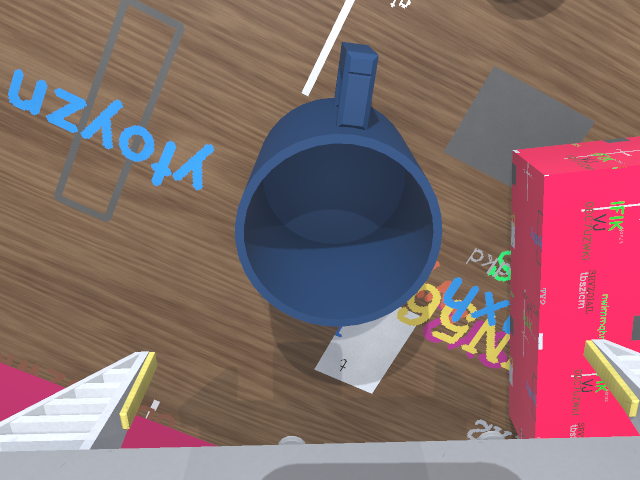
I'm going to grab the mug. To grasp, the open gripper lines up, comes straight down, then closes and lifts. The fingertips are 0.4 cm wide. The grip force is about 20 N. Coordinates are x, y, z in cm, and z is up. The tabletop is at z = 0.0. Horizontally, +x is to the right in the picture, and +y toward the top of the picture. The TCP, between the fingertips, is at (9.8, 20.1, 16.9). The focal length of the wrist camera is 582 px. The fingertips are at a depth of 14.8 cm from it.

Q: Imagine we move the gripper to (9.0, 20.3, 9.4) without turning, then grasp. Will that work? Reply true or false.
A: false

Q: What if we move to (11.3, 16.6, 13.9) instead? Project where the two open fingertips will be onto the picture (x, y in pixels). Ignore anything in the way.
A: (237, 398) and (573, 390)

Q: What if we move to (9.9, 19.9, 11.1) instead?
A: (203, 269) and (516, 260)

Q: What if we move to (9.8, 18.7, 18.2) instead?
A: (148, 438) and (598, 427)

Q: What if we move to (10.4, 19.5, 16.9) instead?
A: (182, 376) and (603, 365)

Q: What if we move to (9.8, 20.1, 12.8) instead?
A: (189, 286) and (530, 277)

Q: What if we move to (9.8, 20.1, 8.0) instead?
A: (214, 231) and (489, 223)

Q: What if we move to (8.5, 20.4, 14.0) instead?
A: (134, 293) and (499, 283)
